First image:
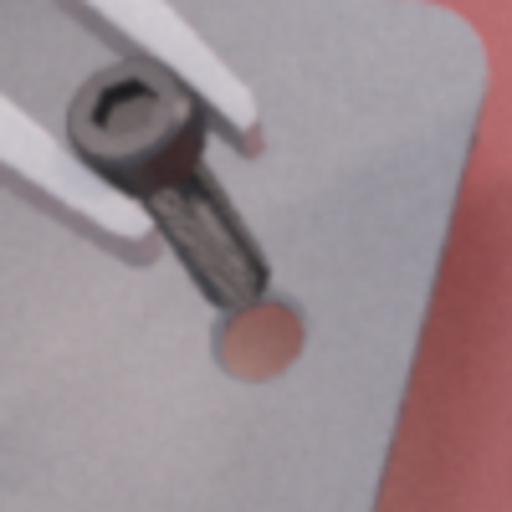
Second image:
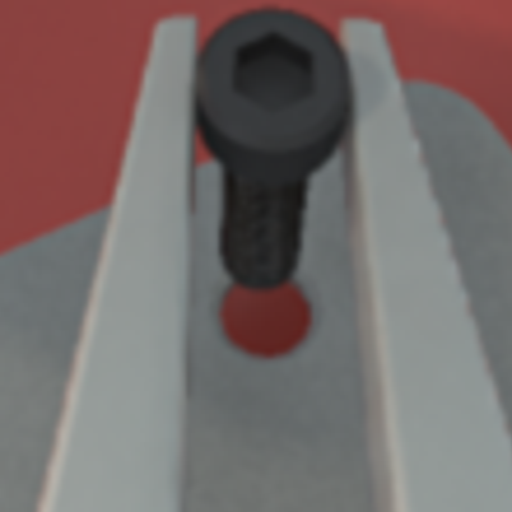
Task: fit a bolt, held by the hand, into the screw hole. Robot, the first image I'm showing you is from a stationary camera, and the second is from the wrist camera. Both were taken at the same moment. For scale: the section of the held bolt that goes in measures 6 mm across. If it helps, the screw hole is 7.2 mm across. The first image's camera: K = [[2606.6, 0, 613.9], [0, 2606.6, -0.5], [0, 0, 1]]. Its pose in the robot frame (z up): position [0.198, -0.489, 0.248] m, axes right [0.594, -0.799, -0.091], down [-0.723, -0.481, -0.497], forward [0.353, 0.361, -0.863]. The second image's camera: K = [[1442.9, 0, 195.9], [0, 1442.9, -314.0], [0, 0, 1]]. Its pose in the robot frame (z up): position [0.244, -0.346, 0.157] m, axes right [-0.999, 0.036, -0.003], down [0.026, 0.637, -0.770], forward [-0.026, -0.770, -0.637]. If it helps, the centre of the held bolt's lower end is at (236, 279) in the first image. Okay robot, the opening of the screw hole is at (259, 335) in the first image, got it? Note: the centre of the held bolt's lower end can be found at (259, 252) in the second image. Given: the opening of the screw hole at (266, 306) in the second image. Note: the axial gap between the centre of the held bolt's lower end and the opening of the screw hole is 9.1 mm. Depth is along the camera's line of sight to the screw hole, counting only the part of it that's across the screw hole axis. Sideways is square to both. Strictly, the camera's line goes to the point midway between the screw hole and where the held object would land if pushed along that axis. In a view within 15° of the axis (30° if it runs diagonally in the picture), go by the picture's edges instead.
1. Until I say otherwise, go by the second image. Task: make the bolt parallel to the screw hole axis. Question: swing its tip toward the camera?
Yes
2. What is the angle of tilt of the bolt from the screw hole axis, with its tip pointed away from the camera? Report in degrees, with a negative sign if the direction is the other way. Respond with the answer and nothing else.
7
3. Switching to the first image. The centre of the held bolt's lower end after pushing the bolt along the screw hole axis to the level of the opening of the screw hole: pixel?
(260, 324)
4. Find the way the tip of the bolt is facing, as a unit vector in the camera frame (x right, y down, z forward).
[0.19, 0.55, 0.81]
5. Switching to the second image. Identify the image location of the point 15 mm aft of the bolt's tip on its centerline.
(266, 159)
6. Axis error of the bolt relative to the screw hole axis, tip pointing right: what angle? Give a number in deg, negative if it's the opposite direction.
-1
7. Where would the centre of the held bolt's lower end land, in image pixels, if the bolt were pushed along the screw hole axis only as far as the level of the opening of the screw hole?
(256, 314)
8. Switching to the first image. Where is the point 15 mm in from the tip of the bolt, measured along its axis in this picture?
(176, 187)
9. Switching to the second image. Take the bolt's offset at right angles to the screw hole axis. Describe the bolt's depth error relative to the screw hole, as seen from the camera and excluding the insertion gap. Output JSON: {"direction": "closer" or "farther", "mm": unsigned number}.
{"direction": "closer", "mm": 0.7}
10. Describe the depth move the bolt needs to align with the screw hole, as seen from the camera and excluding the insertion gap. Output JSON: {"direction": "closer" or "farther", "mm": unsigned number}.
{"direction": "farther", "mm": 0.7}
